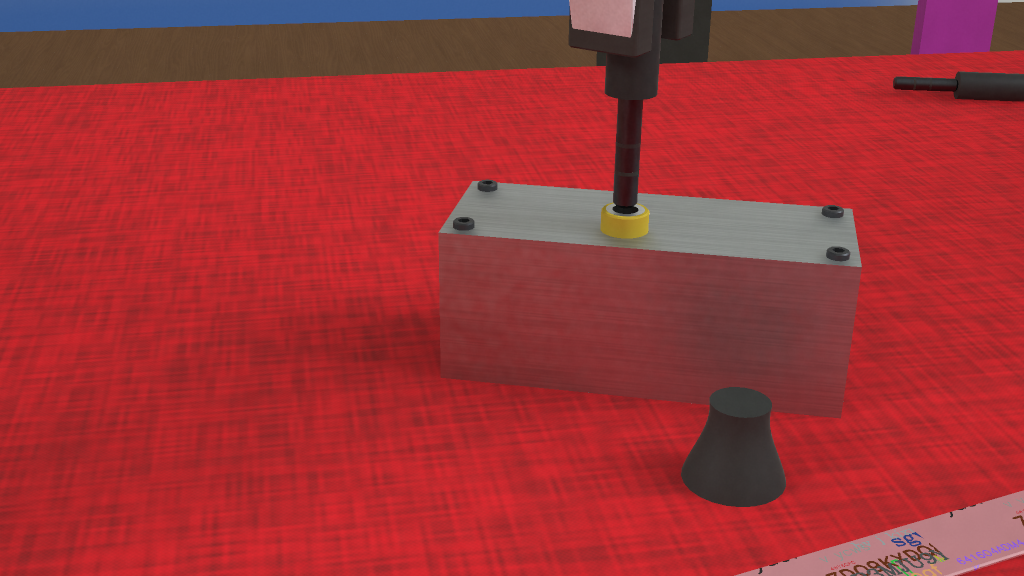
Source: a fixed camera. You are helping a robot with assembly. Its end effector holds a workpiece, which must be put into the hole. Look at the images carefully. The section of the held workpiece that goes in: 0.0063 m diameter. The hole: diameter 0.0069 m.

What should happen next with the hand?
It's lined up and straight, so slide it straight in.
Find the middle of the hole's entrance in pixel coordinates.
(625, 209)
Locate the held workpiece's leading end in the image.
(624, 205)
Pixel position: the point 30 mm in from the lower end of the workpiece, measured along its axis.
(630, 92)
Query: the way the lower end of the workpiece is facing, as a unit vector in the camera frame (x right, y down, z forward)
[-0.01, 0.91, 0.41]
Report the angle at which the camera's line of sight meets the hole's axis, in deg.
69°
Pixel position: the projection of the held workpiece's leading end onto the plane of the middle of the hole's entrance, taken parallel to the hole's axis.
(624, 209)
